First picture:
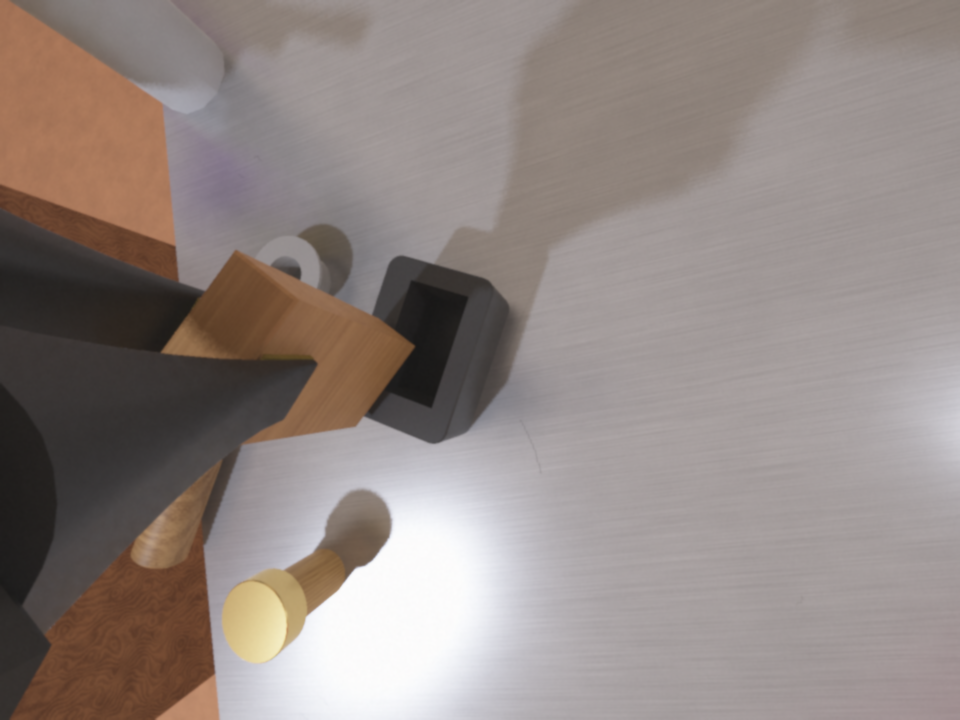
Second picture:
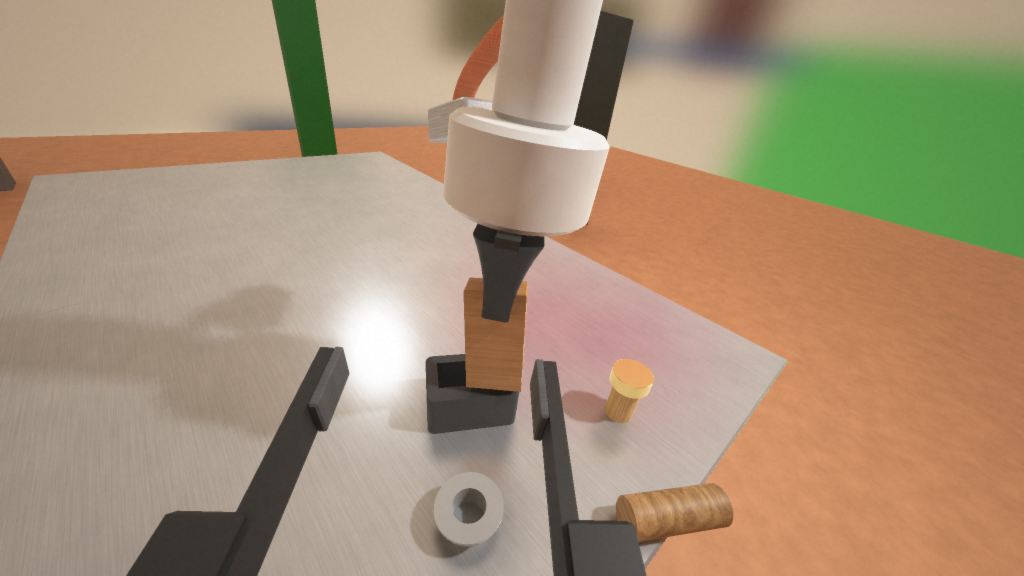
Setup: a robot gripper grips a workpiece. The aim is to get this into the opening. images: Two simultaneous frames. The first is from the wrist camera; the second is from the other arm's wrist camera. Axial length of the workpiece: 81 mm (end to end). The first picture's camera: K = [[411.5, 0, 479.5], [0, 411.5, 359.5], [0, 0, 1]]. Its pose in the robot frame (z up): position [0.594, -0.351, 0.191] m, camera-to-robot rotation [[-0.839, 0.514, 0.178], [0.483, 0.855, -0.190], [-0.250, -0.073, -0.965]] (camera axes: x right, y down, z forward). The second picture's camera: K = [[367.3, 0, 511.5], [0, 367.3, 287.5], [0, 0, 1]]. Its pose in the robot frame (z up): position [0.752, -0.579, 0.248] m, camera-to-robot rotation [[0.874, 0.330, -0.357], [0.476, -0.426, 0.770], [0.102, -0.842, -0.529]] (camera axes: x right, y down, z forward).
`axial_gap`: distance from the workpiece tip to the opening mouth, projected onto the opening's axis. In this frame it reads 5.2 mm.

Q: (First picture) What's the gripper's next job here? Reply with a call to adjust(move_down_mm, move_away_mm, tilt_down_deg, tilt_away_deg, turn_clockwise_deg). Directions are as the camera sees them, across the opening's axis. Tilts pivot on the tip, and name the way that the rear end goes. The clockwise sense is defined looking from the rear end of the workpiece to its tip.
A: adjust(-15.5, -18.4, 2, 6, -18)
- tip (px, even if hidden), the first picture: (368, 372)
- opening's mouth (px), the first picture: (421, 342)
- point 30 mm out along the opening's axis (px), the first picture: (386, 332)
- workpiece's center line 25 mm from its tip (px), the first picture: (338, 367)
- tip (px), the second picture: (495, 380)
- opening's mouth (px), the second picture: (468, 372)
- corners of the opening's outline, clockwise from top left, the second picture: (437, 363), (494, 358), (500, 382), (438, 388)
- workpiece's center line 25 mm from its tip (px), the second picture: (495, 354)
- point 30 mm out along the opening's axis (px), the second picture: (469, 343)
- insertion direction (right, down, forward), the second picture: [-0.10, 0.84, 0.53]
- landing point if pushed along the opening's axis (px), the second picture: (494, 385)
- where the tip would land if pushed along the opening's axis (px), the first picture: (374, 372)

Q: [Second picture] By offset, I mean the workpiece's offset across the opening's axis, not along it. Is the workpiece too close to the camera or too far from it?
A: Too close

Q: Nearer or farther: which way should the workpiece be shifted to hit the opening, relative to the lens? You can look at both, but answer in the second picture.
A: Farther

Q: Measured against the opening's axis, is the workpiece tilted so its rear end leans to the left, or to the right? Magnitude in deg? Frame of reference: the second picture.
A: 4° left

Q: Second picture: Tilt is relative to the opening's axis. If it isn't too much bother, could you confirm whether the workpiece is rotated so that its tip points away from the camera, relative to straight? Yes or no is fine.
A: No

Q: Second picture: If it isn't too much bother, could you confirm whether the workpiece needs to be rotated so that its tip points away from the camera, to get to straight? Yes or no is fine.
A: Yes
